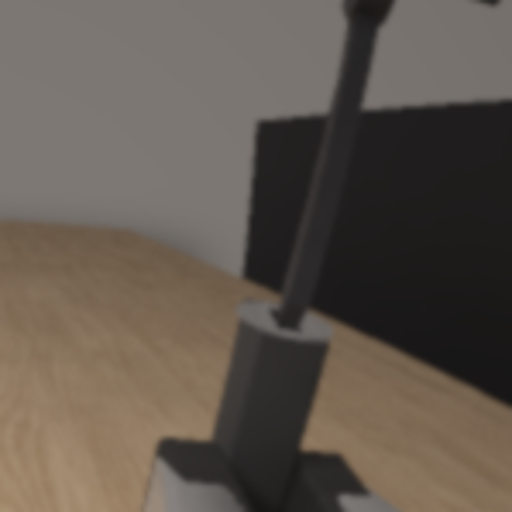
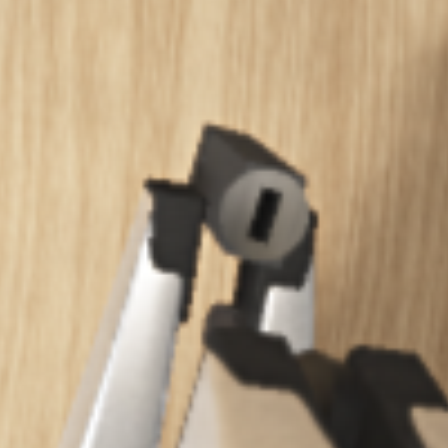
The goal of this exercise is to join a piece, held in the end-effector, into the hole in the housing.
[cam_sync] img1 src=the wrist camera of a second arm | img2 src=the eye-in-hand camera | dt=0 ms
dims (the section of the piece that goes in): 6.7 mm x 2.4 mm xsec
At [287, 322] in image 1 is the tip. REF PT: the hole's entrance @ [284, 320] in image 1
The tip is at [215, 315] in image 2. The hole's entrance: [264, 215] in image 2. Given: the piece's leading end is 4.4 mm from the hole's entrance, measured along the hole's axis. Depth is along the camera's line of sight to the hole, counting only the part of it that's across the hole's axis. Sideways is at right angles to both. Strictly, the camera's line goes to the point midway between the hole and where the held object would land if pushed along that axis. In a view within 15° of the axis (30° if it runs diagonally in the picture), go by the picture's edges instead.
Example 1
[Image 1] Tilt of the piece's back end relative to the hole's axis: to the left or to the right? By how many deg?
Right, 3.5 deg
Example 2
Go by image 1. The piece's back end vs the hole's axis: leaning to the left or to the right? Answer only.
Right
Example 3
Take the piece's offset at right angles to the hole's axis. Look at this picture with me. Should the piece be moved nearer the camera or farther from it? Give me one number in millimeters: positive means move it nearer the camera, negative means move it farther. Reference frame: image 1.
-15 mm
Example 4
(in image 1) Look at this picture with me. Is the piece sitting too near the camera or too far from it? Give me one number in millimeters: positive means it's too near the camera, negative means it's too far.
+15 mm
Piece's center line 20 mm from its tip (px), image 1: [337, 138]
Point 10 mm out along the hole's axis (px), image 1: [302, 243]
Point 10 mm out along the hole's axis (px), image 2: [279, 231]
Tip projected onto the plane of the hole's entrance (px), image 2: [210, 306]
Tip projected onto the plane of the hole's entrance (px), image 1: [278, 360]
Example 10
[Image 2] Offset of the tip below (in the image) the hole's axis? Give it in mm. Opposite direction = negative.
13
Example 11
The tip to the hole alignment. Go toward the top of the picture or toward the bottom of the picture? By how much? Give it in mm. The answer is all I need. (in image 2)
Up, 13 mm
